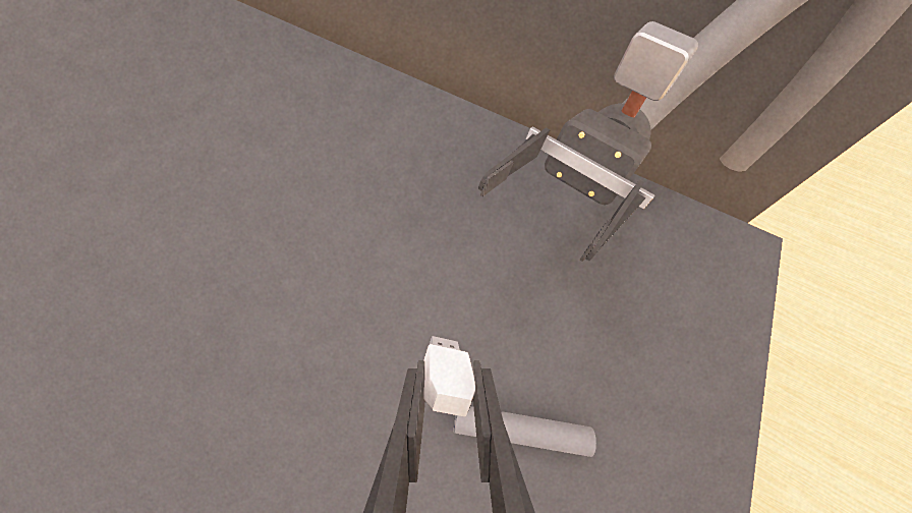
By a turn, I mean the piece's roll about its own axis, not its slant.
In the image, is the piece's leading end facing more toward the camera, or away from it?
Away

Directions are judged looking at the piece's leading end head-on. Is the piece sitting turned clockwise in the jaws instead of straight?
No

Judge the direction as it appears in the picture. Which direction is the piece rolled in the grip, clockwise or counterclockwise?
Clockwise
